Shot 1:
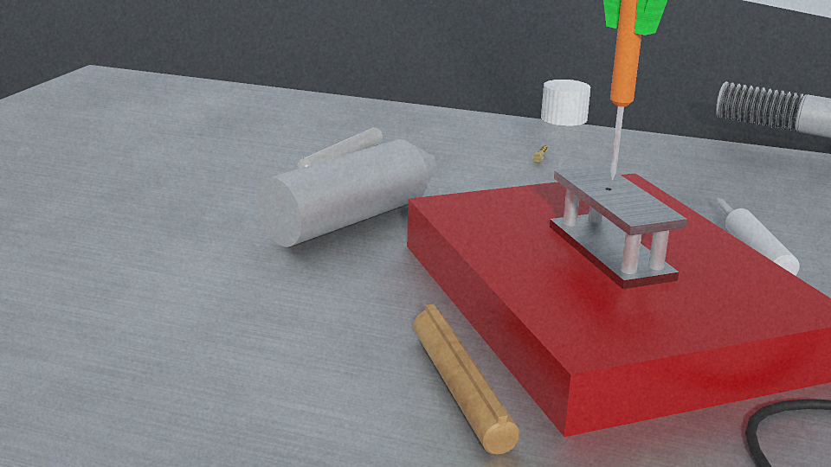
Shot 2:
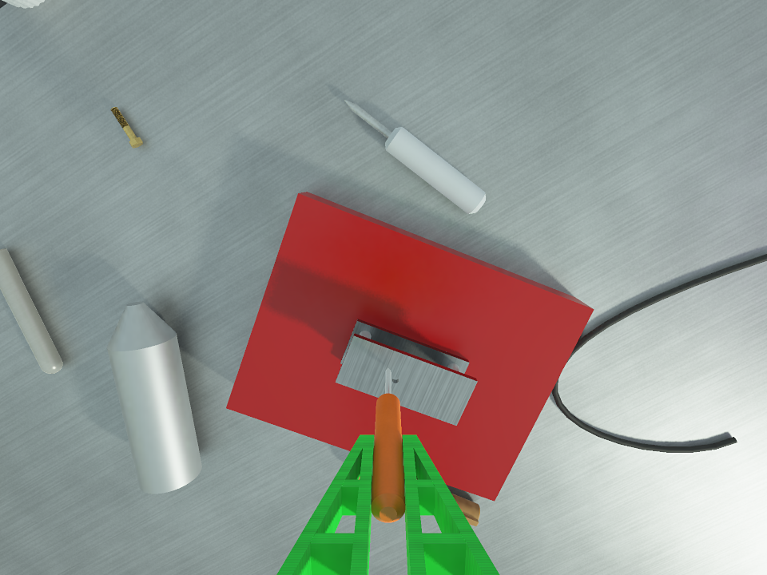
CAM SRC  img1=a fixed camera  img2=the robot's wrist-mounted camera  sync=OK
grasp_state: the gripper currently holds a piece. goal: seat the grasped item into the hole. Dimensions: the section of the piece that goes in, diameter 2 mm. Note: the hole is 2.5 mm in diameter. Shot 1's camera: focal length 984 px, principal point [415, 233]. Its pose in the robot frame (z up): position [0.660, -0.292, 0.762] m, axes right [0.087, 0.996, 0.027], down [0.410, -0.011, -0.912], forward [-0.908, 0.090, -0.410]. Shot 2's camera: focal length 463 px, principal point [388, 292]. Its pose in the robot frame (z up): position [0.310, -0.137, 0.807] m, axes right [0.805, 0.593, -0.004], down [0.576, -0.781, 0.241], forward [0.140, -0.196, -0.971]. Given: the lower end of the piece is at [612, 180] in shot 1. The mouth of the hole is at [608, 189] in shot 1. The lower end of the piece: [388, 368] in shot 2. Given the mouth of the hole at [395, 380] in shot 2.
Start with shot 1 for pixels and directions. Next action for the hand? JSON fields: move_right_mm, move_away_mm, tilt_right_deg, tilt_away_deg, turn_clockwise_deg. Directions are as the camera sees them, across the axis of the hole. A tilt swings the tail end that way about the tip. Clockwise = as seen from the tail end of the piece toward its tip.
{"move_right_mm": -0.9, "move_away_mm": -6.1, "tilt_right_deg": 0, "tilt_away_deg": 0, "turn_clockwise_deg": 0}
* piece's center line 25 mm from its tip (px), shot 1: [620, 110]
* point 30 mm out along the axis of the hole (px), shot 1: [618, 103]
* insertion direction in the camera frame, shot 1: [-0.03, 0.91, 0.41]
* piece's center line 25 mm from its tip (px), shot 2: [388, 398]
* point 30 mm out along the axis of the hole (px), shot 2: [396, 419]
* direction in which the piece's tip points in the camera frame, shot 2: [0.00, -0.25, 0.97]
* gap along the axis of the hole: 1.1 mm
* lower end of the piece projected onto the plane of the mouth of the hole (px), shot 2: [388, 367]
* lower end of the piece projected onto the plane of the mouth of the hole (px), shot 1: [611, 183]
